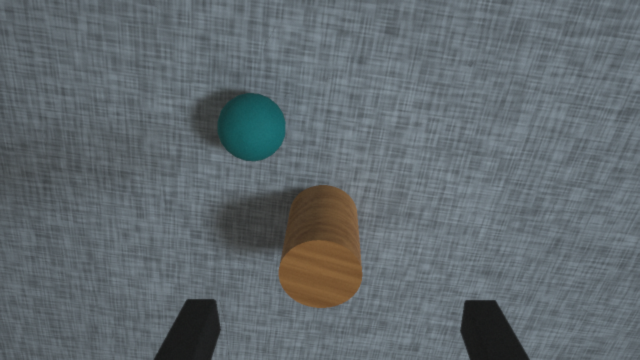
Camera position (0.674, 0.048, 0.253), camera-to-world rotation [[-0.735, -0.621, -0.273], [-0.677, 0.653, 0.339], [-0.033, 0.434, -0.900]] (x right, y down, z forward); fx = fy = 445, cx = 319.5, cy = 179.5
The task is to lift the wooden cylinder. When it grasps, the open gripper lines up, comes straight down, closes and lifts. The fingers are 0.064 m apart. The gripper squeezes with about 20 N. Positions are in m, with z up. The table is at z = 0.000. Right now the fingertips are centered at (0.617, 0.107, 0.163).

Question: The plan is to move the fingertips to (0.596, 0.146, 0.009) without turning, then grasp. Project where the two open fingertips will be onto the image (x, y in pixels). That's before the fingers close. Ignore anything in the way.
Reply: (267, 191) and (371, 191)

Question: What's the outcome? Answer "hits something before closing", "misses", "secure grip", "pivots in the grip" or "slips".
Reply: slips

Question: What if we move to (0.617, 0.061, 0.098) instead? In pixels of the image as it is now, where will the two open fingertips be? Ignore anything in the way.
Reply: (337, 119) and (517, 116)

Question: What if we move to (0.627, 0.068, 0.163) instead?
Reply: (284, 198) and (568, 196)

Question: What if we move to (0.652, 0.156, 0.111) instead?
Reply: (101, 240) and (266, 239)

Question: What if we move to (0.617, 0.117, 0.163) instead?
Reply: (198, 334) and (434, 335)

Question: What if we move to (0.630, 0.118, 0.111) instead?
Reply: (205, 213) and (379, 212)

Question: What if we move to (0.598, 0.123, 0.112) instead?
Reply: (263, 272) and (428, 272)
